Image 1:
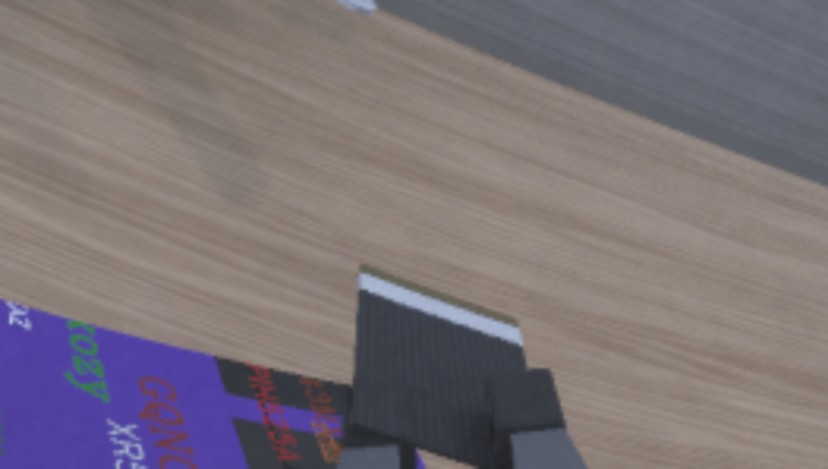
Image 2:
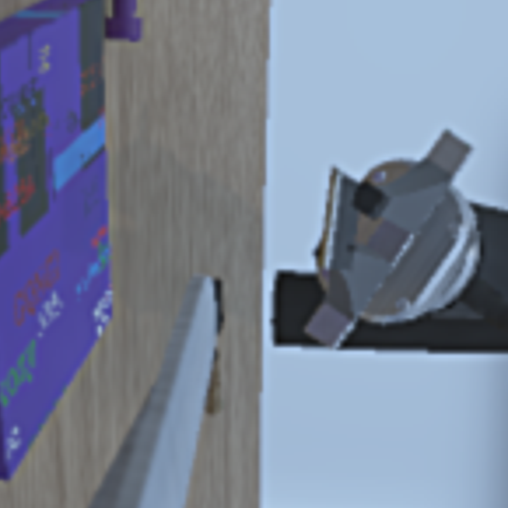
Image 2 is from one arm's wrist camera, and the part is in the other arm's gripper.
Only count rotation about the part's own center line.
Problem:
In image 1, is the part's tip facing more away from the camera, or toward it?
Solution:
Away

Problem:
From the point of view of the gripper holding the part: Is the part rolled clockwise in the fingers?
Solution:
Yes

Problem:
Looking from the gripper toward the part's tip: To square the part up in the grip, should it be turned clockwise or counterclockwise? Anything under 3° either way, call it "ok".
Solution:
Counterclockwise

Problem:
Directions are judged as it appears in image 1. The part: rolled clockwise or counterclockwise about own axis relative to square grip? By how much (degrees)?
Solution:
Clockwise, 27.9°

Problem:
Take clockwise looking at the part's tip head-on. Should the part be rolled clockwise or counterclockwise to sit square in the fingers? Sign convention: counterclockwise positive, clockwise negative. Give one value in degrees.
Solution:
-27.9
